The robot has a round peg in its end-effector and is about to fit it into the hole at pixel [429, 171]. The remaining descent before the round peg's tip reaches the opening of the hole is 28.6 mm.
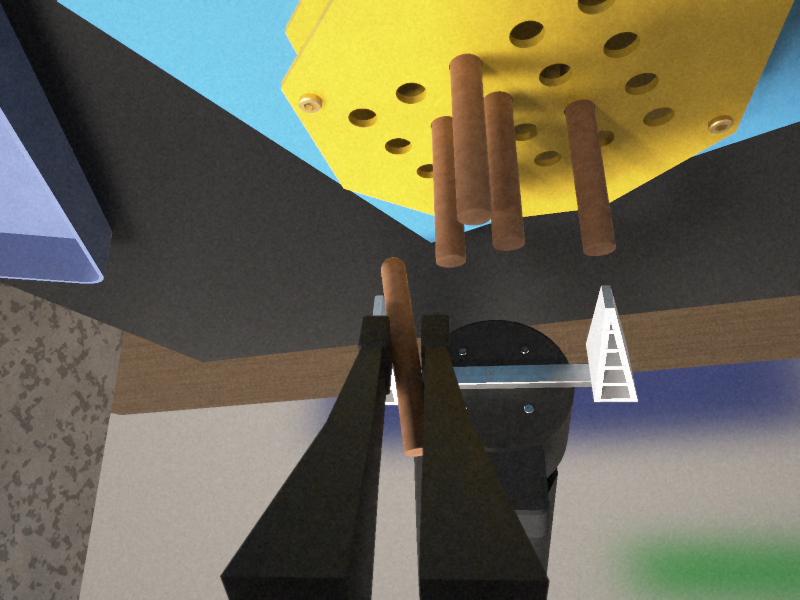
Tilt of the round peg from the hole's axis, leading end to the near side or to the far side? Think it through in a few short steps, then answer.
If it were straight, the round peg would be seen about 65° from end-on
It's seen about 57° from end-on
Its back end leans 65 - 57 = 8° to the near side, so its leading end points to the far side
So: far side
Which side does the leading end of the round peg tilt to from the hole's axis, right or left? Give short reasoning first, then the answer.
Leading end at (391,259)
50 mm back along its center line: (412,404)
If it were straight, that would be at (392,412)
The difference has a component of 20.5 px right
At about 3.44 px/mm, that's 20.5 / 3.44 = 6.0 mm
Its back end leans asin(6.0 / 50) = 7° that way, so its leading end points left
So: left
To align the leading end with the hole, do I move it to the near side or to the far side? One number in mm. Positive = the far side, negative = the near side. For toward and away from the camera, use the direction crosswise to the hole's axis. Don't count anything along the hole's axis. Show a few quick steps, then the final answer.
Leading end at (391,259), hole at (429,171)
Gap along the axis ≈ 28.6 mm
Pushed straight in, it lands at (391,184)
Its miss has a component of 11.9 px to the far side
Scale that way ≈ 1.64 px/mm
Offset = 11.9 / 1.64 = 7.3 mm
So: -7.3
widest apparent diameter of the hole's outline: 26 px
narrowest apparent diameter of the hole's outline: 14 px
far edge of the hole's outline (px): (429,178)
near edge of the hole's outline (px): (429,163)
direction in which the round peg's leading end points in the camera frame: [-0.12, -0.86, 0.49]
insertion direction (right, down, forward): [-0.01, -0.93, 0.36]
